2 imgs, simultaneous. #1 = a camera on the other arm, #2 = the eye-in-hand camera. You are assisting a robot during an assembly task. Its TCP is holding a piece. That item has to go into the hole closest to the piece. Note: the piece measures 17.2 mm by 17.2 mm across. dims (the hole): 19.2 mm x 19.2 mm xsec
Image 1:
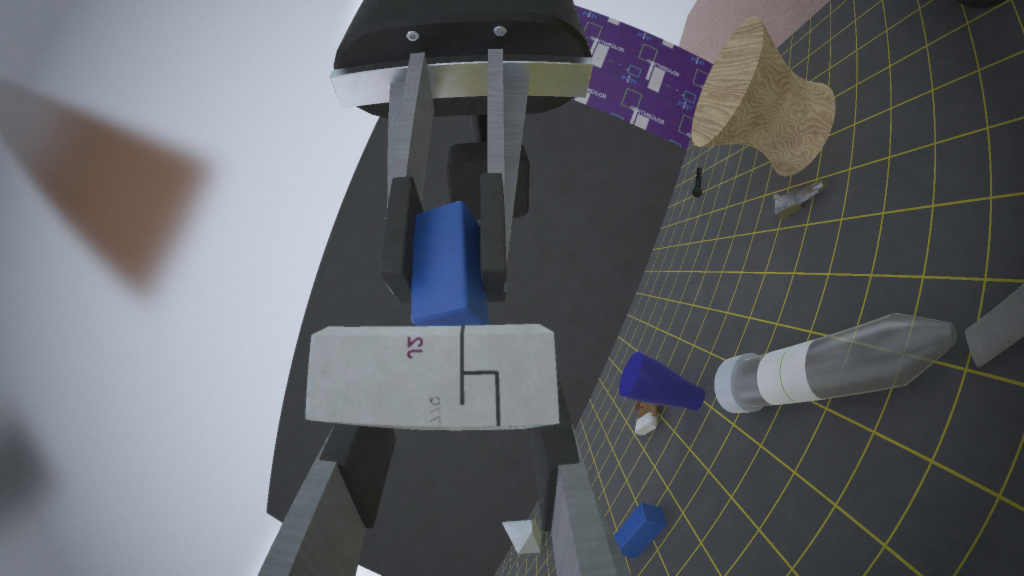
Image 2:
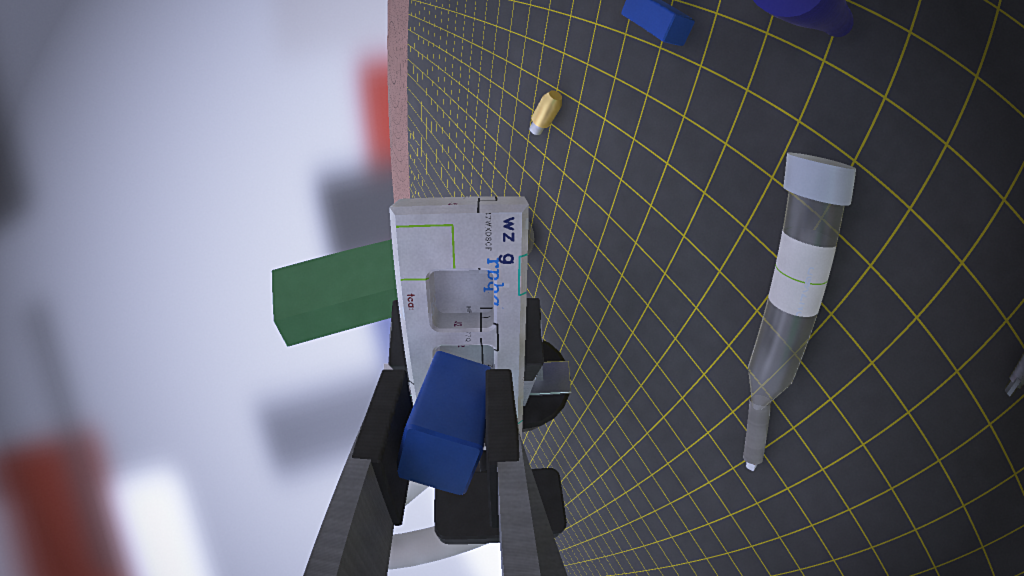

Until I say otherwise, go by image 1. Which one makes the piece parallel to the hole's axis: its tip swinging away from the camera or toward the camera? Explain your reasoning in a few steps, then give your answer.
Tip at [451, 327]
30 mm back along its center line: [448, 237]
If it were straight, that would be at [454, 232]
The difference has a component of 5.3 px away from the camera
At about 1.58 px/mm, that's 5.3 / 1.58 = 3.4 mm
Its rear end leans asin(3.4 / 30) = 7° that way, so its tip points toward the camera
Answer: away
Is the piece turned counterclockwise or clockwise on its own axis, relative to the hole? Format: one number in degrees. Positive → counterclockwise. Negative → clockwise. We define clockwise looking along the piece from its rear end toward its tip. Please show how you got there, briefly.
Across its tip, its midline runs from [426, 332] to [478, 321]
Matched to the hole, that would run from [423, 329] to [480, 324]
So it's rolled about 18° clockwise
Answer: -18
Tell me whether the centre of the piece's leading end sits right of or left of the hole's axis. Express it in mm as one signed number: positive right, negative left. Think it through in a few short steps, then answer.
Tip at [451, 327], hole at [456, 366]
Gap along the axis ≈ 11.8 mm
Pushed straight in, it lands at [451, 369]
Its miss has a component of 4.9 px left
Scale that way ≈ 3.81 px/mm
Offset = 4.9 / 3.81 = 1.3 mm
Answer: -1.3
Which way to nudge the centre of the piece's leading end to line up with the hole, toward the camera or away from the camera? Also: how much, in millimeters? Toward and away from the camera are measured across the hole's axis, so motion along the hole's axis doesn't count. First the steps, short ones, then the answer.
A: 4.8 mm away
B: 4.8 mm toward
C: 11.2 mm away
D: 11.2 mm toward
Image 1: tip at [451, 327], hole at [456, 366]
Image 2: tip at [457, 381], hole at [465, 371]
Let g be the gap along the axis, d the offset away from image 1's camera, and s the offset to the right in image 1
s ≈ -1.3 mm
In image 1 it looks 10.8 mm out along the axis: 0.99 g - 0.17 d = 10.8
In image 2 it looks 3.2 mm out along the axis: 0.58 g - 0.8 d - 0.18 s = 3.2
Solving: g = 11.7 mm, d = 4.8 mm
Answer: B
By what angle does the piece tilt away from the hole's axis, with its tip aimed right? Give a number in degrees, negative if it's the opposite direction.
+3
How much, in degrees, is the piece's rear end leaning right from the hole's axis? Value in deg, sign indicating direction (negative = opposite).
-3
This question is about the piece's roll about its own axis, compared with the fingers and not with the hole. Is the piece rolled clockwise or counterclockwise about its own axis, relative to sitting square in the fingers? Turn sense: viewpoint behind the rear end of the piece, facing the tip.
clockwise
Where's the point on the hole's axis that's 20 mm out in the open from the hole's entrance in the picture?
[456, 293]
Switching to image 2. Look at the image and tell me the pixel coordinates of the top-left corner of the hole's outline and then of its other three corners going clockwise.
[434, 347], [494, 346], [495, 393], [439, 394]
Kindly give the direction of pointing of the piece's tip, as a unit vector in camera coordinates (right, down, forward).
[0.00, -0.29, 0.96]
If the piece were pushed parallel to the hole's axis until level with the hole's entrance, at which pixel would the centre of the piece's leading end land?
[459, 359]
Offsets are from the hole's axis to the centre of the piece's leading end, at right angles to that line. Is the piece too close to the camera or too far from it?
Too close
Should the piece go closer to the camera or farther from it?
Farther
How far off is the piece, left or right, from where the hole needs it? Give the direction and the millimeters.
2.4 mm left
